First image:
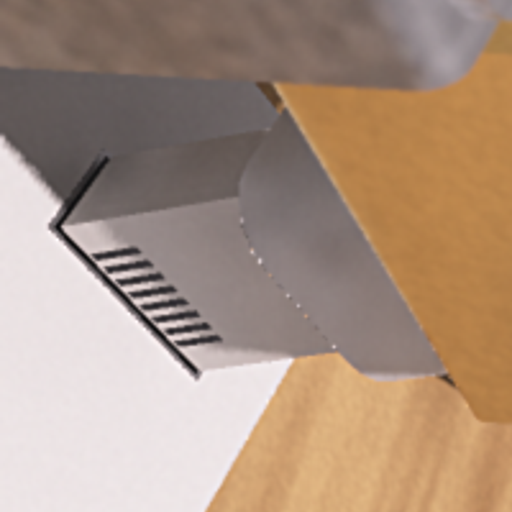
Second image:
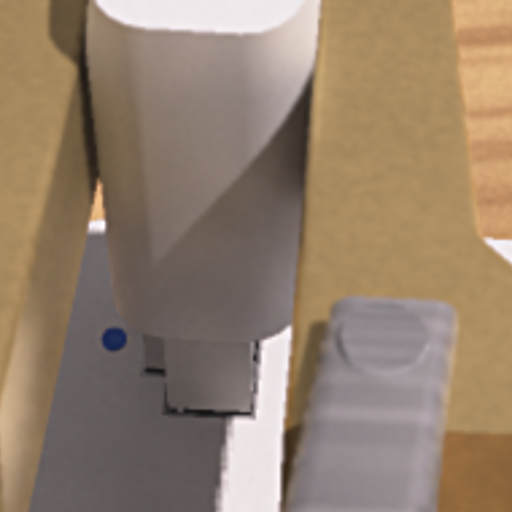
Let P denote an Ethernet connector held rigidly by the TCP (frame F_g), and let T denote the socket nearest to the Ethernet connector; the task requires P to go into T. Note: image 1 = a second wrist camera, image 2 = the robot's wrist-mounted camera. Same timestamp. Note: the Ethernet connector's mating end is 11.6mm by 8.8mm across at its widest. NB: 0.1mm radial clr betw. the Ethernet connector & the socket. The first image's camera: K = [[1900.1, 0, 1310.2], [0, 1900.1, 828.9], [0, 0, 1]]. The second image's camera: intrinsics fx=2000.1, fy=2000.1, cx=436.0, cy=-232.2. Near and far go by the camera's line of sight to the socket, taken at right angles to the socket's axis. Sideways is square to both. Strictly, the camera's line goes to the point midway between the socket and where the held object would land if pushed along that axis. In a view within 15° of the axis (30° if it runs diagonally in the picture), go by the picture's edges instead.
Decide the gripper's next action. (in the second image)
It's lined up and straight, so guide it straight in.
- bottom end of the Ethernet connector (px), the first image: (153, 267)
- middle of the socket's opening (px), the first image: (151, 267)
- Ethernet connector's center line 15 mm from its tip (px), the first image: (347, 236)
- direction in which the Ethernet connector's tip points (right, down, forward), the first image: [-0.96, 0.04, 0.28]
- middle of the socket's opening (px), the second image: (216, 345)
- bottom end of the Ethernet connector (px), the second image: (216, 344)
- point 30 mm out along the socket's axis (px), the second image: (208, 147)
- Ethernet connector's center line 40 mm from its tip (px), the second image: (208, 65)
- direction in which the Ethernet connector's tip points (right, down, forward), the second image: [-0.07, 0.68, 0.73]
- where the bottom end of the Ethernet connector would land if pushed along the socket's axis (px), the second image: (216, 345)
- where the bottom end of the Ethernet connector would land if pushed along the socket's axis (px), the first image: (151, 267)
